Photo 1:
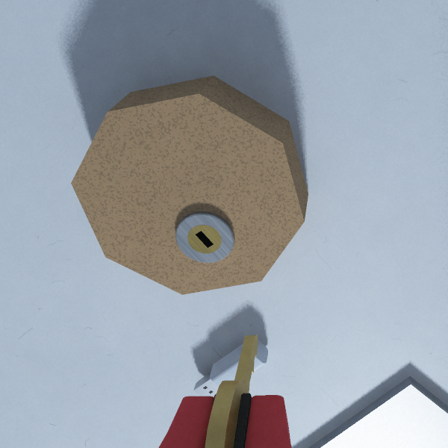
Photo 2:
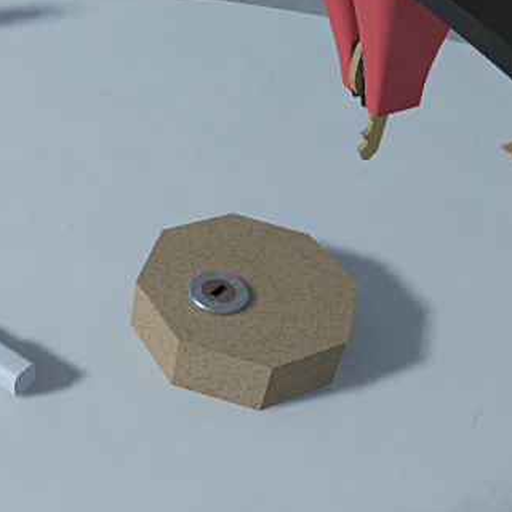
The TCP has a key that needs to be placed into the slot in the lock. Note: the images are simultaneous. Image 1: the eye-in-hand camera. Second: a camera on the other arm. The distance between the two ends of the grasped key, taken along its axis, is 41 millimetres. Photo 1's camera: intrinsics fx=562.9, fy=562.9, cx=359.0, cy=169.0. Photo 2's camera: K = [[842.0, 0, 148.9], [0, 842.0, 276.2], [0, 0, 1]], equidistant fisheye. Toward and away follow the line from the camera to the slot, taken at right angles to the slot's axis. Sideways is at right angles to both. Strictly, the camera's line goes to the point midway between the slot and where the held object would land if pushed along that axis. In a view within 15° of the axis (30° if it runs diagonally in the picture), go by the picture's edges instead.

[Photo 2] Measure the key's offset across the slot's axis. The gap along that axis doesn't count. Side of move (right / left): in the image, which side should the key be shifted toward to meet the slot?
Left
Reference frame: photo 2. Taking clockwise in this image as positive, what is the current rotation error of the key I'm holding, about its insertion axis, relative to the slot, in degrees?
+33°
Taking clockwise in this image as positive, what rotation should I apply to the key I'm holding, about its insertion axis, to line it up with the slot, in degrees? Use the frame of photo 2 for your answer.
-33°
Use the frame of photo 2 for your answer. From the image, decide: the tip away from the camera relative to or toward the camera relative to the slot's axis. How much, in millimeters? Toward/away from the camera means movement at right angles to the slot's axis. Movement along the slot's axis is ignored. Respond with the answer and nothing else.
toward, 15.7 mm
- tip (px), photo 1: (252, 338)
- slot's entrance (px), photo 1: (204, 239)
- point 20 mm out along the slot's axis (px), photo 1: (190, 271)
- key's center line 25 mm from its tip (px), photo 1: (233, 428)
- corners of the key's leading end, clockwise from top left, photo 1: (247, 335), (257, 335), (258, 341), (248, 341)
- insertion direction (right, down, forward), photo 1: [-0.01, -0.43, 0.90]
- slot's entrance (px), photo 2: (218, 290)
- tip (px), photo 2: (363, 157)
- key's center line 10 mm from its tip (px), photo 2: (372, 127)
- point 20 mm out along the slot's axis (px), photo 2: (228, 246)
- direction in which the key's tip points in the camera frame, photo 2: [-0.11, 0.75, 0.66]
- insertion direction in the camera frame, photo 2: [-0.10, 0.75, 0.65]
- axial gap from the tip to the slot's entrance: 75.1 mm
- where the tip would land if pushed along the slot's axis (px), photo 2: (305, 345)
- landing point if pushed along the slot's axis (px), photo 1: (286, 190)
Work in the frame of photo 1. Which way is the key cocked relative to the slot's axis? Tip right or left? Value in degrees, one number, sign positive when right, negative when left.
0
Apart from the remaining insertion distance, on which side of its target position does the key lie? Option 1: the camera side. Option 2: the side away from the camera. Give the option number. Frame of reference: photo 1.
1
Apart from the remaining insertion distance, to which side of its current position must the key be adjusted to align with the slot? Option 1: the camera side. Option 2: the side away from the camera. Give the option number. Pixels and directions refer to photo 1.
2
